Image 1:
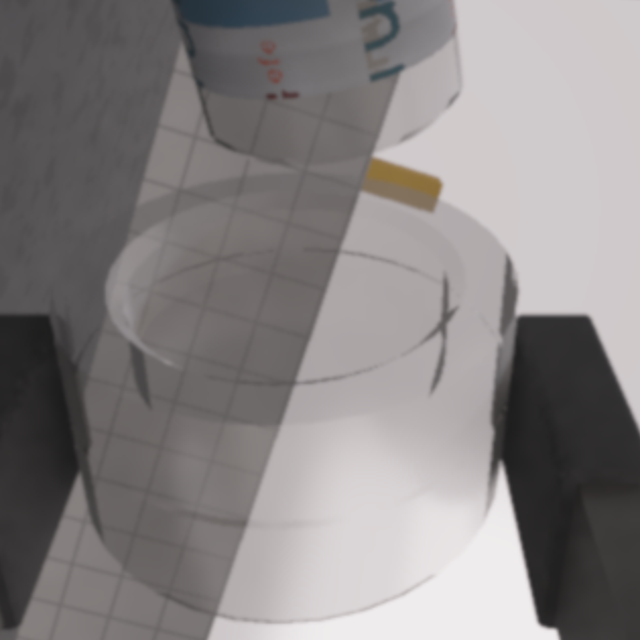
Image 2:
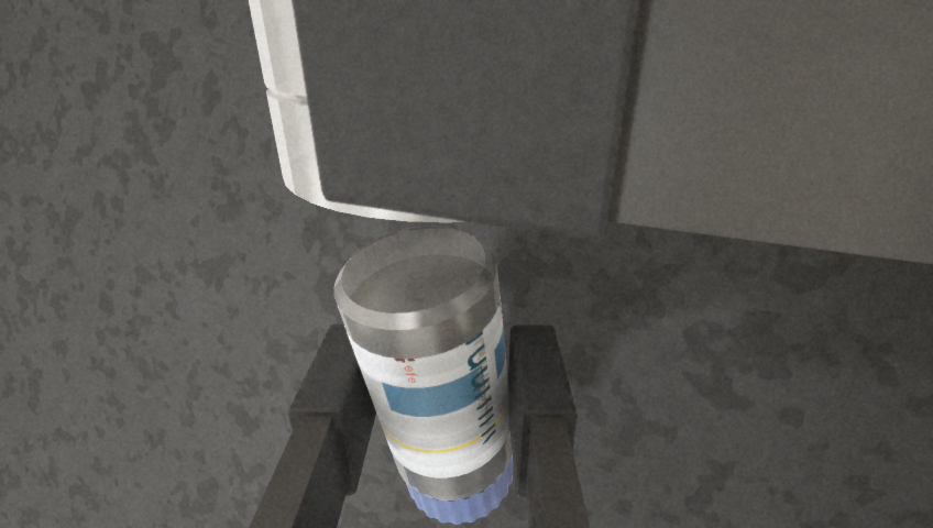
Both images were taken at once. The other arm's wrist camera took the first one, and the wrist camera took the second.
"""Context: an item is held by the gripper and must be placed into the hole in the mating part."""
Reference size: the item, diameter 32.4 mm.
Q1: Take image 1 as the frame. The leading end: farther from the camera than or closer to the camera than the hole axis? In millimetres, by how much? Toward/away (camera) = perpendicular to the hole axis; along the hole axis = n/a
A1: 6.0 mm farther
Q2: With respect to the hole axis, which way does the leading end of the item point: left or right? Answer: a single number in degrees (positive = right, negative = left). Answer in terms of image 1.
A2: 10
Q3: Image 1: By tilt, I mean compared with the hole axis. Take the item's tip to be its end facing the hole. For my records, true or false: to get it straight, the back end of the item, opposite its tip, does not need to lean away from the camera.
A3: False
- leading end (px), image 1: (337,111)
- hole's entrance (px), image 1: (287,269)
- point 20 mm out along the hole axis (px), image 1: (282,126)
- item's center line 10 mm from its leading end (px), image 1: (321,35)
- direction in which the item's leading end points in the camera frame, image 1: [0.17, 0.85, 0.50]
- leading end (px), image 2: (413,264)
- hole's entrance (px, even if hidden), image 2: (454,160)
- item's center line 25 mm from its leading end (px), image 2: (433,352)
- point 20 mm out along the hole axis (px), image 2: (456,257)
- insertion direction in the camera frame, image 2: [-0.01, -0.89, -0.46]
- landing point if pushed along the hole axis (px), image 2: (407,166)
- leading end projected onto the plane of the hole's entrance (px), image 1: (338,245)
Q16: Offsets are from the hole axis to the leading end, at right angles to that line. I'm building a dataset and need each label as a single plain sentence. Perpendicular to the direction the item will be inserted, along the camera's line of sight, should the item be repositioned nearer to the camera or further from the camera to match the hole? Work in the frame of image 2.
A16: It should be repositioned further from the camera.
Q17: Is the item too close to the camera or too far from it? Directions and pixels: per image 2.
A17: Too close
